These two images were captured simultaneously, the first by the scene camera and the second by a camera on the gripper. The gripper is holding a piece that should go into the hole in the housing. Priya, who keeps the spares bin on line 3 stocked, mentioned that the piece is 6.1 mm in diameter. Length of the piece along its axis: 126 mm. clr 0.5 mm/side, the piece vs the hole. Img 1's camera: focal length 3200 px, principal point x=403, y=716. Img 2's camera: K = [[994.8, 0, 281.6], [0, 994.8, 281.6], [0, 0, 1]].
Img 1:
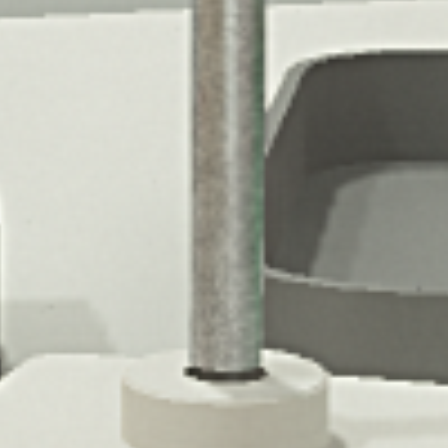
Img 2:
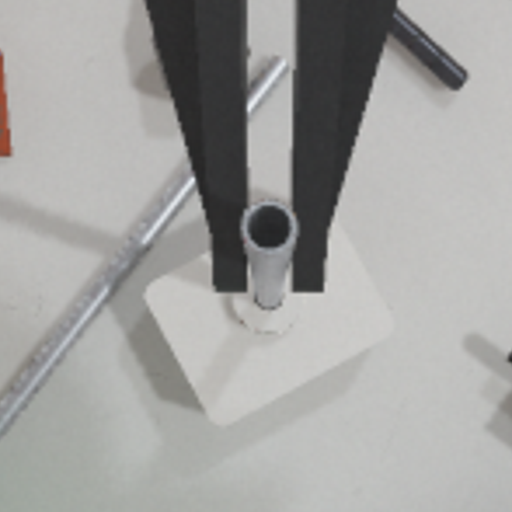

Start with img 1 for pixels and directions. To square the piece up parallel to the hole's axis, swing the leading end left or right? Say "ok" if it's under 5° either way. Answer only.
ok
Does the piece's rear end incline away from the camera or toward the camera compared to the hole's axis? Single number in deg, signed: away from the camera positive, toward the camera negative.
0
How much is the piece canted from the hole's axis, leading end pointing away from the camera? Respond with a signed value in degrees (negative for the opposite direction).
0
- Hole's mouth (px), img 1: x=226, y=372
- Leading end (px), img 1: x=225, y=362
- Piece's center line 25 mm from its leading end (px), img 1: x=228, y=58
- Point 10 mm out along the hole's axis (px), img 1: x=227, y=253
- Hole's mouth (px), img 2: x=268, y=295
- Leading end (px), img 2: x=268, y=295
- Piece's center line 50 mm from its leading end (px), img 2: x=268, y=279
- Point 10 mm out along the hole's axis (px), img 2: x=268, y=293
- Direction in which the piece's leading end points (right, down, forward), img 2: [-0.01, 0.07, 1.00]
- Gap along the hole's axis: 0.9 mm
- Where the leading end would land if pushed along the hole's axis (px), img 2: x=268, y=295
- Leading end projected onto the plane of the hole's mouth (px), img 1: x=225, y=372
